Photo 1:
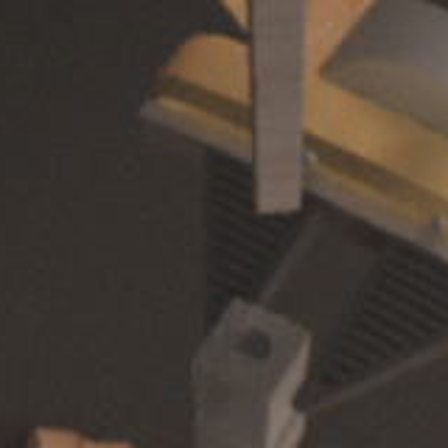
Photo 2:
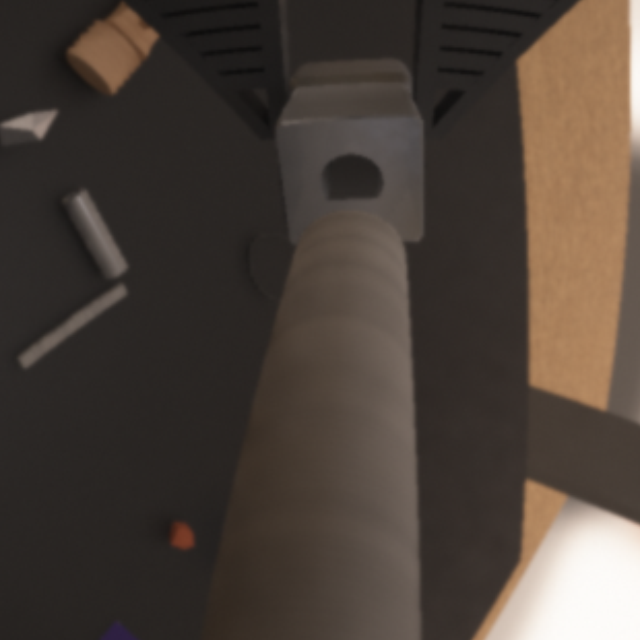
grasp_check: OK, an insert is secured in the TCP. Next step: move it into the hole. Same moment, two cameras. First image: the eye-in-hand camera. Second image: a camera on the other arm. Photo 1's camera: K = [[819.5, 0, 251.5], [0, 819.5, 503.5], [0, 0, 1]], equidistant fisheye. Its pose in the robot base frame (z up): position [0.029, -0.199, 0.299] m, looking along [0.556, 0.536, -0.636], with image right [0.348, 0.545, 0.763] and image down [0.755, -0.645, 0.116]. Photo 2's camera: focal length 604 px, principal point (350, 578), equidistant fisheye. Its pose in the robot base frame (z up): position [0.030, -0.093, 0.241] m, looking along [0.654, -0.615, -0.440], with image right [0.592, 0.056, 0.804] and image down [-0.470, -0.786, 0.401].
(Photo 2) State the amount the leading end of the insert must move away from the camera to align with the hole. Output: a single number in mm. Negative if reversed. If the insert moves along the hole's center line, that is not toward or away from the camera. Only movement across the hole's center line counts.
7.0
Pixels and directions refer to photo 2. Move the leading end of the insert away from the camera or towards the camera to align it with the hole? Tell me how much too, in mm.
away, 7.0 mm
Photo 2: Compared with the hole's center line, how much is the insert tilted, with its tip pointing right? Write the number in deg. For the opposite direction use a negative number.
2
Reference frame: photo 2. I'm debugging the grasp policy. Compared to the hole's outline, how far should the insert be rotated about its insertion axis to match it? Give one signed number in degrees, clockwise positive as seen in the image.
34°
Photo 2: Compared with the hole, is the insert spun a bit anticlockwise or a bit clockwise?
anticlockwise
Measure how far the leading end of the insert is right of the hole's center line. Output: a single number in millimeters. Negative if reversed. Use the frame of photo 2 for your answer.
0.0
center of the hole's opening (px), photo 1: (251, 346)
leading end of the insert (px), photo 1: (276, 201)
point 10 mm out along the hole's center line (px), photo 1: (252, 320)
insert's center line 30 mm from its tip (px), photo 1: (276, 59)
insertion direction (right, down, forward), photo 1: [-0.01, 0.31, 0.95]
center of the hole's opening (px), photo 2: (351, 182)
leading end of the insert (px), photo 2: (350, 259)
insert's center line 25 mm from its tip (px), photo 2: (318, 560)
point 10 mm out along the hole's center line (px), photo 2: (351, 209)
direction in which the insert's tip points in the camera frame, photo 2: [0.05, -0.82, 0.56]
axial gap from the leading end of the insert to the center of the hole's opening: 37.9 mm
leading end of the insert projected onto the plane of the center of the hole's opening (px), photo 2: (353, 131)
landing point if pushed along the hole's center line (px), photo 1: (270, 321)
